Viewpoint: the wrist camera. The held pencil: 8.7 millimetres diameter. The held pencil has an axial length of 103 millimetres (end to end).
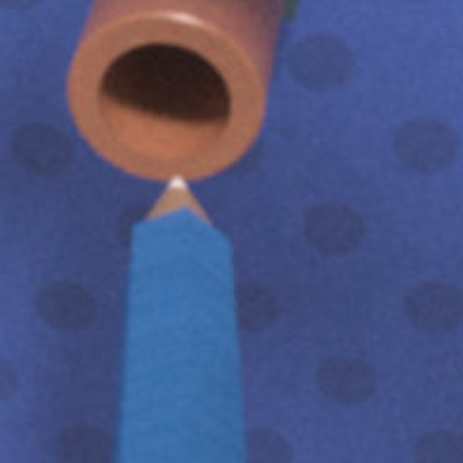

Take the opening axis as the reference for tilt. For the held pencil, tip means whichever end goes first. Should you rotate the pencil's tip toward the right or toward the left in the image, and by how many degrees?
Toward the right, 4°
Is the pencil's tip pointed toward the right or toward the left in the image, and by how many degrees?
Toward the left, 4°
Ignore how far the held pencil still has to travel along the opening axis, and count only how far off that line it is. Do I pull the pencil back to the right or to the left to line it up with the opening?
left
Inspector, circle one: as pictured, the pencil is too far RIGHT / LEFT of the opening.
Right
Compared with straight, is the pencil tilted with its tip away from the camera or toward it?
It's tilted with its tip away from the camera.
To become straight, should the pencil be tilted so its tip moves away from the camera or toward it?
It should be tilted so its tip moves toward the camera.
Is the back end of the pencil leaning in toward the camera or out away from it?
toward
